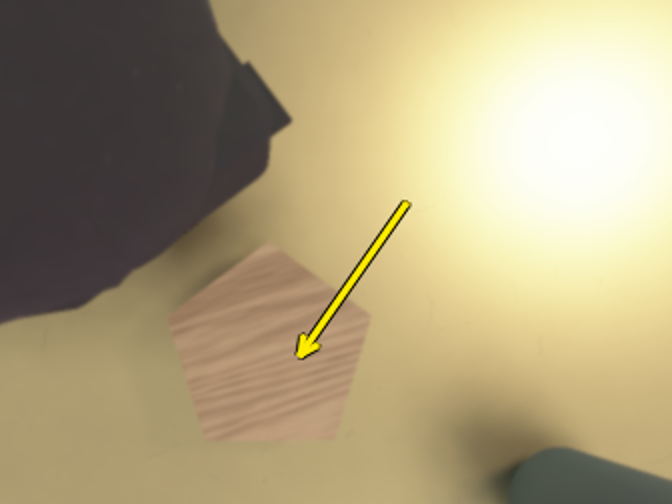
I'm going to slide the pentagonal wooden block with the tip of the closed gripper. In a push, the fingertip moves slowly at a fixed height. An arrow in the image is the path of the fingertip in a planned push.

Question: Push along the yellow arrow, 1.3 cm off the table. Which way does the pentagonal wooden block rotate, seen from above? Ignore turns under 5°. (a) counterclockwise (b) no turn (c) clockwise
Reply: c

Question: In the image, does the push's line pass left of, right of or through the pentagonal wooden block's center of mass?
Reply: Right of it

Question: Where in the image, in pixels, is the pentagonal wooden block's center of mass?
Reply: [268, 345]
